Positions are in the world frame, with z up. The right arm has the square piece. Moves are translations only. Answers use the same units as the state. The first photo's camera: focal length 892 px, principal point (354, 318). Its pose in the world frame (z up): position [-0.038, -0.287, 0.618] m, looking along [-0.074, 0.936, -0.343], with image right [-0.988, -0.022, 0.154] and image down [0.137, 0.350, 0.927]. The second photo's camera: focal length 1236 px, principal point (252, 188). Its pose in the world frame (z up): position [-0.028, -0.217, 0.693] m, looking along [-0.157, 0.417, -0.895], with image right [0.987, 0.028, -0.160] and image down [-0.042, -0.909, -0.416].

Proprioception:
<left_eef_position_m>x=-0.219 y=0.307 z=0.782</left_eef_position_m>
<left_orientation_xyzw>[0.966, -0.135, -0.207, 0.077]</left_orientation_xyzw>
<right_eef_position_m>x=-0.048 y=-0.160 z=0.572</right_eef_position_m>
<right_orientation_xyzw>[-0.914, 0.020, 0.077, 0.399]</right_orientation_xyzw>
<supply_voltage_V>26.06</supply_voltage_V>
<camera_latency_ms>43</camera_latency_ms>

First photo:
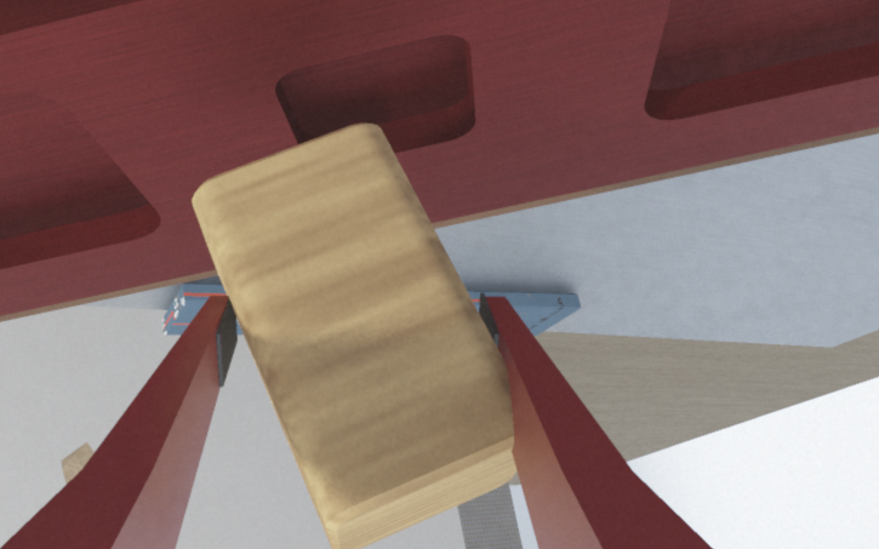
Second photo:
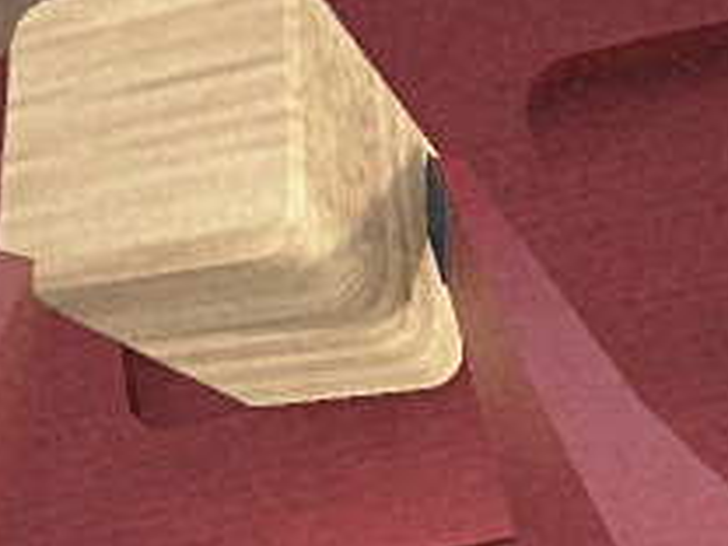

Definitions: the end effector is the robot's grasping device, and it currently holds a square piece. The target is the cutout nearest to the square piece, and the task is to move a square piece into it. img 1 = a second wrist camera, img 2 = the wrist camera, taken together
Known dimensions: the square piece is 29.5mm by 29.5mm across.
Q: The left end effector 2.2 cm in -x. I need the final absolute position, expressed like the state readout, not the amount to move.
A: x=-0.241 y=0.307 z=0.782

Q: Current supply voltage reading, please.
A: 26.06 V
